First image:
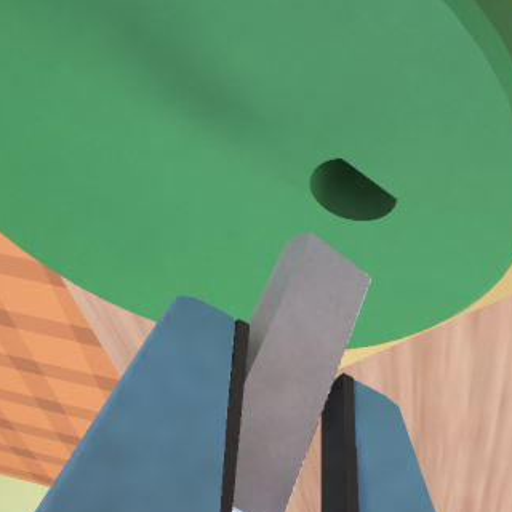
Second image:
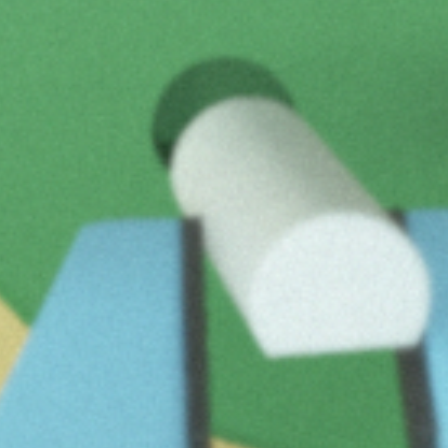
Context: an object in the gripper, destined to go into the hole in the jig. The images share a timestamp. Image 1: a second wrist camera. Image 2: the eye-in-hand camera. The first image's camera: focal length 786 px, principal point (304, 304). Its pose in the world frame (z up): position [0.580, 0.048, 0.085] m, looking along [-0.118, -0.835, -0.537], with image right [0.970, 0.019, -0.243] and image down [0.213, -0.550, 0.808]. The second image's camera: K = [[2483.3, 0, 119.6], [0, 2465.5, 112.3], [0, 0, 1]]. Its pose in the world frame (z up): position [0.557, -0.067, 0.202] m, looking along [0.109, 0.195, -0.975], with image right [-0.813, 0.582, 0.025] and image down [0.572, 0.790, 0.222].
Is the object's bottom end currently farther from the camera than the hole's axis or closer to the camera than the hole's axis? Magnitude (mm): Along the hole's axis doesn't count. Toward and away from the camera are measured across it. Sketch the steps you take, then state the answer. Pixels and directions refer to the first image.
The first image: tip at (327, 264), hole at (353, 190)
The second image: tip at (246, 170), hole at (225, 128)
Let g be the gap along the axis, d the offset away from the first image's camera, and s the offset to the right in the first image
s ≈ -0.5 mm
In the first image it looks 8.8 mm out along the axis: 0.75 g + 0.66 d = 8.8
In the second image it looks 3.2 mm out along the axis: 0.24 g - 0.95 d + 0.21 s = 3.2
Solving: g = 12.1 mm, d = -0.4 mm
=> 0.4 mm closer

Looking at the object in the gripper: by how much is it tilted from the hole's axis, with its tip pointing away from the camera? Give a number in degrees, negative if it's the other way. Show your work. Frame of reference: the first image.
Tip at (327, 264)
20 mm back along its center line: (266, 409)
If it were straight, that would be at (282, 419)
The difference has a component of 4.0 px closer to the camera
At about 4.14 px/mm, that's 4.0 / 4.14 = 1.0 mm
Its tail end leans asin(1.0 / 20) = 3° that way, so its tip points farther from the camera
=> +3

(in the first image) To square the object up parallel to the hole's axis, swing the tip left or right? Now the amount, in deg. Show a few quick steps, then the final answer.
Tip at (327, 264)
20 mm back along its center line: (266, 409)
If it were straight, that would be at (282, 419)
The difference has a component of 17.5 px left
At about 9.96 px/mm, that's 17.5 / 9.96 = 1.8 mm
Its tail end leans asin(1.8 / 20) = 5° that way, so its tip points right
=> 5° left
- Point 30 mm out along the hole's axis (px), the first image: (292, 403)
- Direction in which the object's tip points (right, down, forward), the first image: [0.32, -0.75, 0.57]
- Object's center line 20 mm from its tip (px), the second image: (302, 247)
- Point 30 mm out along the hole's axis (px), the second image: (256, 235)
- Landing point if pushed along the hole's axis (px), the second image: (234, 130)
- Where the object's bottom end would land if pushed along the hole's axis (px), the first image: (349, 187)
